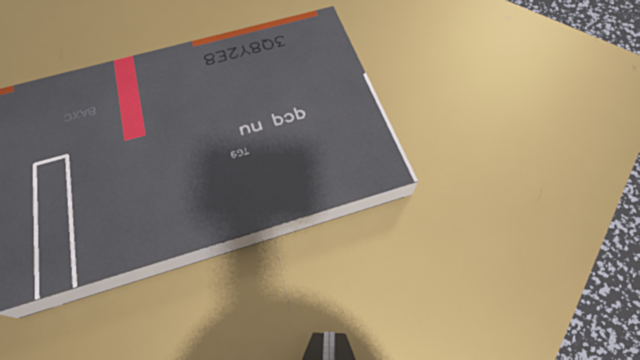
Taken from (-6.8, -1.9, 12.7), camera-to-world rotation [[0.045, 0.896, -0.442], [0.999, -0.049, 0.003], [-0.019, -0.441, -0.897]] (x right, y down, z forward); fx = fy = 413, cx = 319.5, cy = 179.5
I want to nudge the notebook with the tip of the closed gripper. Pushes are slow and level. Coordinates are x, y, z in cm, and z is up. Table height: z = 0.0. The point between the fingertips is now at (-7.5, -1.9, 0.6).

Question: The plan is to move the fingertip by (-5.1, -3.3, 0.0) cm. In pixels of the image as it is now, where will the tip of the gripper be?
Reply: (219, 186)

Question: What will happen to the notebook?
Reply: It slides along with almost no turn.
